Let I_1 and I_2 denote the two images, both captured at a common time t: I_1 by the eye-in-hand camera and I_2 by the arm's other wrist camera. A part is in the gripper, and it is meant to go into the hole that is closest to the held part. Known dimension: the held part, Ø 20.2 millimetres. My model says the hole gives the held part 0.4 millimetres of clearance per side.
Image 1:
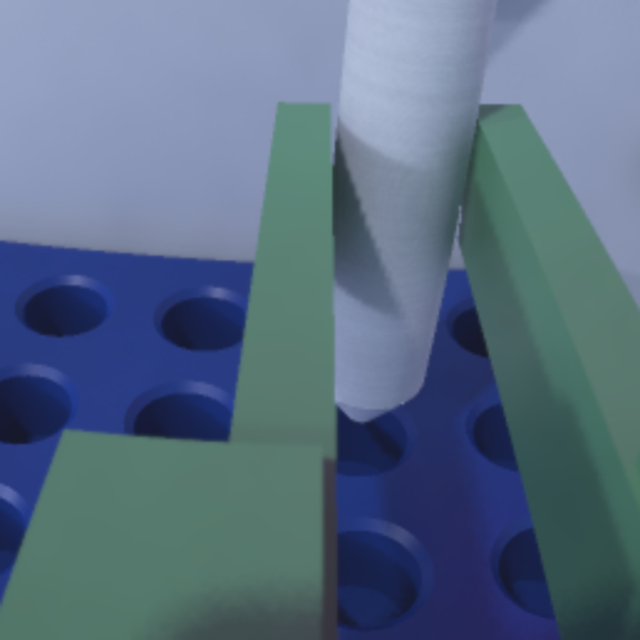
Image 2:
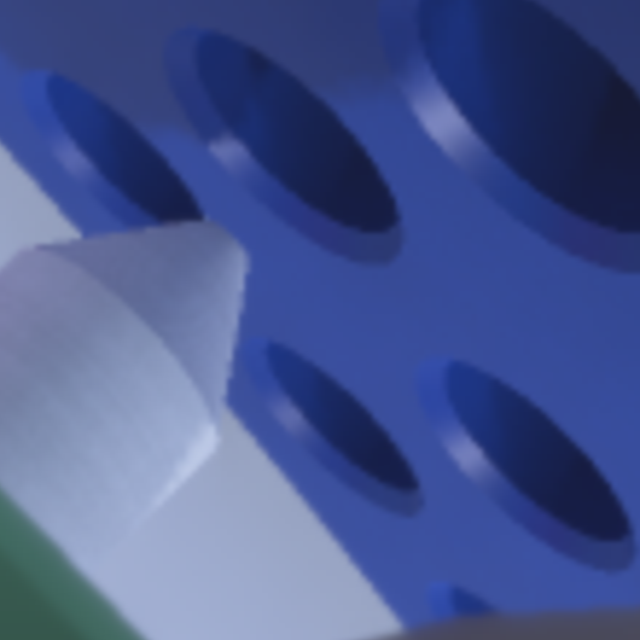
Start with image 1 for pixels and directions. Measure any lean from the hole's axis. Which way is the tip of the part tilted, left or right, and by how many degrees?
Left, 2 degrees
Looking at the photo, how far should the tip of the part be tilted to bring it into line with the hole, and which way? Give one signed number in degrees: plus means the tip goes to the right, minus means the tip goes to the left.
2°
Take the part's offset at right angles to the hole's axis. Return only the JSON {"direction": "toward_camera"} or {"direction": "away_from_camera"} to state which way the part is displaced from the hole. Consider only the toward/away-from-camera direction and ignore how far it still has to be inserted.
{"direction": "toward_camera"}
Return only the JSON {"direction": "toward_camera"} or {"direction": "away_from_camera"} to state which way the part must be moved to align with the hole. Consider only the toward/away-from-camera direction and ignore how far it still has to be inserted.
{"direction": "away_from_camera"}
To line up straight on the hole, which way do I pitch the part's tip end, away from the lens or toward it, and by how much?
Toward the lens, 2°
